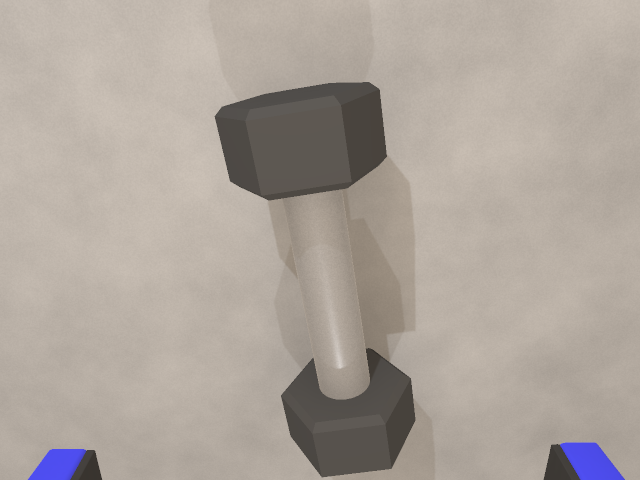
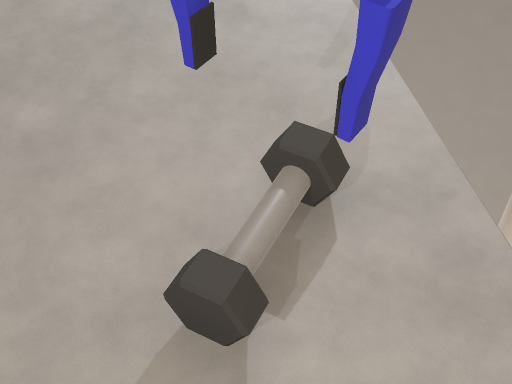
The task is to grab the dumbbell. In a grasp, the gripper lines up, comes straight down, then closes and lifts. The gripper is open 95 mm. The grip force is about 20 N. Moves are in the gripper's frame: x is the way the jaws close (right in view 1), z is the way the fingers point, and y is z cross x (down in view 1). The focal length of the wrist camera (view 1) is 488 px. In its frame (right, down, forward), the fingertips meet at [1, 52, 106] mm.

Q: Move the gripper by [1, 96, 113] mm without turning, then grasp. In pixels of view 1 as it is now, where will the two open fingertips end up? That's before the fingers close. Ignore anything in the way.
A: [230, 434] and [418, 431]

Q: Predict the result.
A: It slips out as the fingers close.

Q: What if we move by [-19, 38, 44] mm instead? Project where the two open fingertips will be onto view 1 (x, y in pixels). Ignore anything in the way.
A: [122, 454] and [409, 450]
